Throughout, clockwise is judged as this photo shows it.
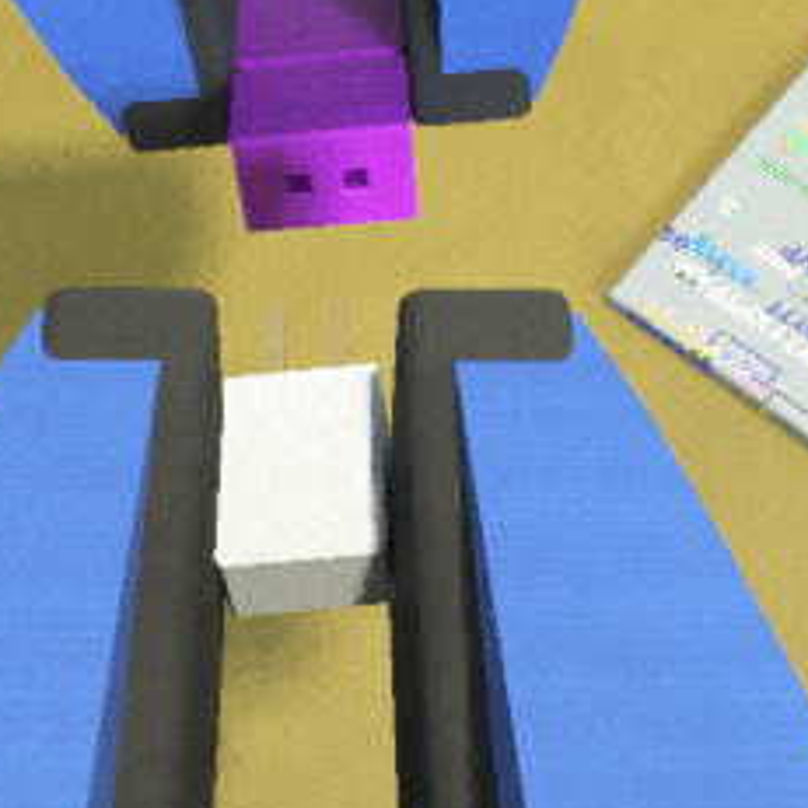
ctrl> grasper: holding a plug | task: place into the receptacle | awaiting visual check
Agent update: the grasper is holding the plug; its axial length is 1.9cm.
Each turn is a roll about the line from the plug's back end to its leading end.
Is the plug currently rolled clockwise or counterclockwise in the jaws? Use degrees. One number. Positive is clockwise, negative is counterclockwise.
-8
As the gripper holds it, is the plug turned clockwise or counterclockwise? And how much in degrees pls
8 deg counterclockwise
